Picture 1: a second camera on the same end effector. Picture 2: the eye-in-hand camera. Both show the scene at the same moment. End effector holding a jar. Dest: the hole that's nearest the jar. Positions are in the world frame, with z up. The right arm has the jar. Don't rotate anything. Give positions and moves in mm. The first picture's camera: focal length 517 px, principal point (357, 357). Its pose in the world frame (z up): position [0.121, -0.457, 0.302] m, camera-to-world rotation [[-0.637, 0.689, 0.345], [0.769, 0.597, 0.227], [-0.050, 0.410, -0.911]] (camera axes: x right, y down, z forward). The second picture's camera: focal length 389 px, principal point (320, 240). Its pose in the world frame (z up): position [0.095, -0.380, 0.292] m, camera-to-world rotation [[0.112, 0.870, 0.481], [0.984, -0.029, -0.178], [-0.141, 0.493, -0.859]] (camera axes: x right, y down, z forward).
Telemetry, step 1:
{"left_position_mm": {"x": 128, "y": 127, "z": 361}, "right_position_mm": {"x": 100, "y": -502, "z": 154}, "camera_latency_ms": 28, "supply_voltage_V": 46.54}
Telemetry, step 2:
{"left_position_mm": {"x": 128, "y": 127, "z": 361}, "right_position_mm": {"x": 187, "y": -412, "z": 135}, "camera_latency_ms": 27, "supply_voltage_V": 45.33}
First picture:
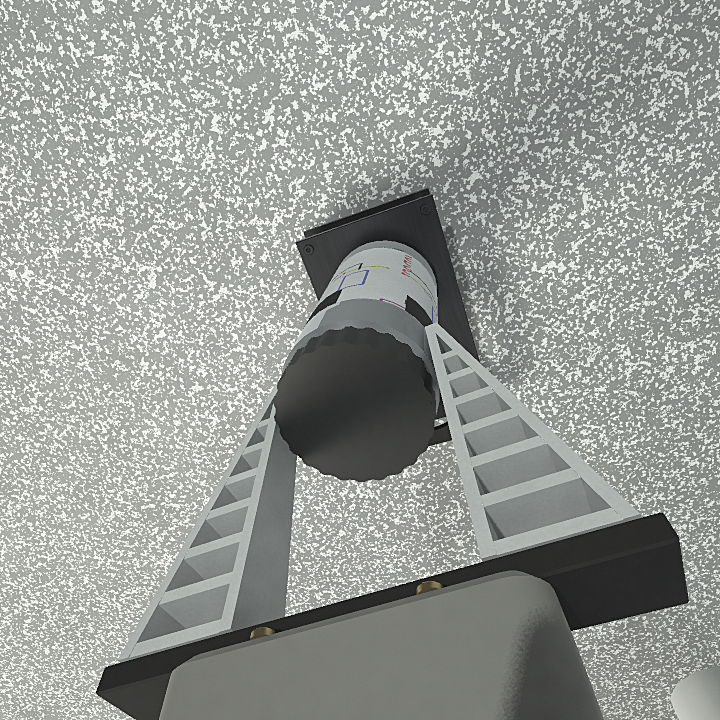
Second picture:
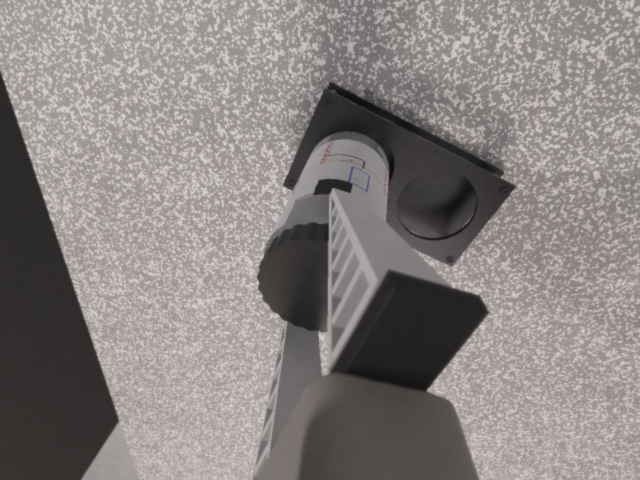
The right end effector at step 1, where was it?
{"x": 100, "y": -502, "z": 154}
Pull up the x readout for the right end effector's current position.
187 mm
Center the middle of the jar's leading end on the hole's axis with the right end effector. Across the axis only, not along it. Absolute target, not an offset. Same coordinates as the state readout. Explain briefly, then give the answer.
Now at {"x": 187, "y": -412, "z": 135}
Move by {"x": 1, "y": 3, "z": 0}
x: 187 + 1 = 188
y: -412 + 3 = -409
z: 135 + 0 = 135
Final answer: {"x": 188, "y": -409, "z": 135}
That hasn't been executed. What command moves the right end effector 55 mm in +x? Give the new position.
{"x": 242, "y": -412, "z": 135}
